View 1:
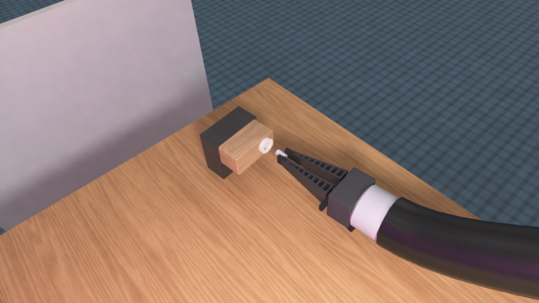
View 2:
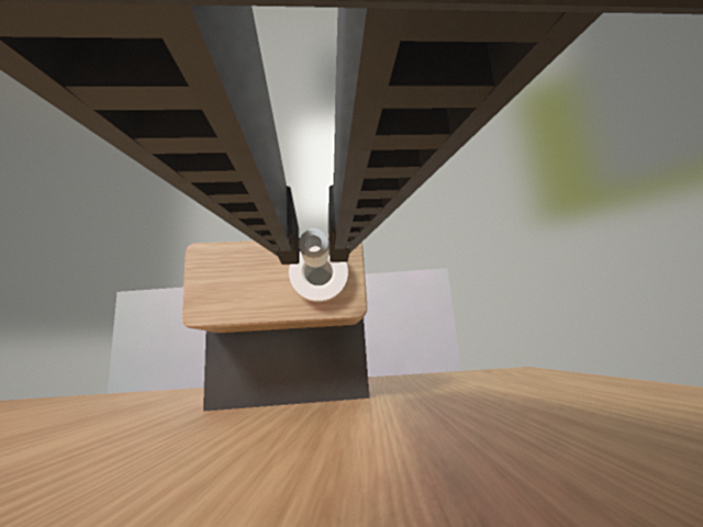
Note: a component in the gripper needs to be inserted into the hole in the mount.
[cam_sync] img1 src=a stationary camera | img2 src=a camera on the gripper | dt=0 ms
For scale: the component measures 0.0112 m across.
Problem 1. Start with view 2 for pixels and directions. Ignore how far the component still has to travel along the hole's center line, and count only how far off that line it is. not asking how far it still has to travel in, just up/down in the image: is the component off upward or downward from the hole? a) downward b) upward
b

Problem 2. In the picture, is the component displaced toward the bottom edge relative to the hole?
No

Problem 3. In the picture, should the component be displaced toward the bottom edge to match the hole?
Yes
